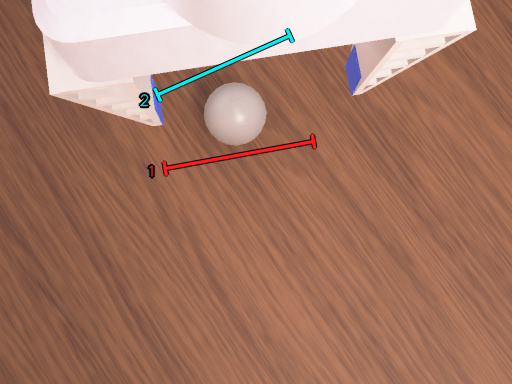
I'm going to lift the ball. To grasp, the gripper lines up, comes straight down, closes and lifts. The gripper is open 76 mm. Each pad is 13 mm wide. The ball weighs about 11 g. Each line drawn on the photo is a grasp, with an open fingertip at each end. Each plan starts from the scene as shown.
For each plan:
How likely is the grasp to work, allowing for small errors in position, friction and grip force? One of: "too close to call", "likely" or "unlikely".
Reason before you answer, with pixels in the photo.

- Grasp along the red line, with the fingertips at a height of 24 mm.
Open fingertips: (165, 168) and (313, 141)
Way in: clear.
Between the pads: nothing. They close 4 mm to the side of it.
Answer: unlikely

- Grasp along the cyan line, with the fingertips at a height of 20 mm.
Open fingertips: (157, 94) and (289, 35)
Way in: clear.
Between the pads: nothing. They close 3 mm to the side of it.
Answer: unlikely
